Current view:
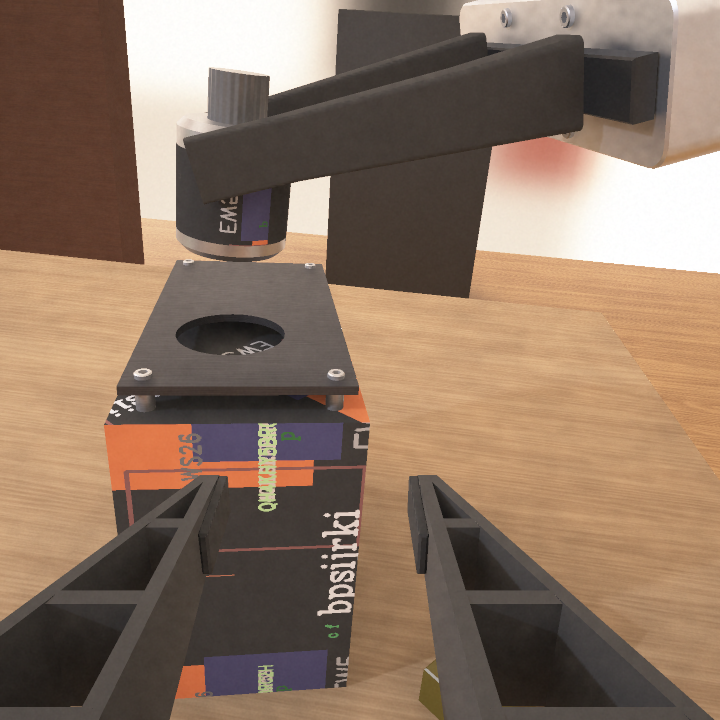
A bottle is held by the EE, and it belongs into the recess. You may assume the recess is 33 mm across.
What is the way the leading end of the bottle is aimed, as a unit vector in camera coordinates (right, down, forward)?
[-0.13, 0.88, 0.46]
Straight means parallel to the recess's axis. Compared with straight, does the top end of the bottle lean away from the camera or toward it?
toward
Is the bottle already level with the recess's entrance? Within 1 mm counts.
no
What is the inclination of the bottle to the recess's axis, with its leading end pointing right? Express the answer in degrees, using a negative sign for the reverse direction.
-3.6
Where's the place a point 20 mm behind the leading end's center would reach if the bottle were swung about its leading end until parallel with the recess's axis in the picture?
[230, 175]
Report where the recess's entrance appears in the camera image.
[231, 333]
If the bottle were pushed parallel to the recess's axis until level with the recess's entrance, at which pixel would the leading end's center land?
[232, 332]
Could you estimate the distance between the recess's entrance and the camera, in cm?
19.0 cm
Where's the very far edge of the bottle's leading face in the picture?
[231, 233]
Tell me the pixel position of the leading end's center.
[231, 246]
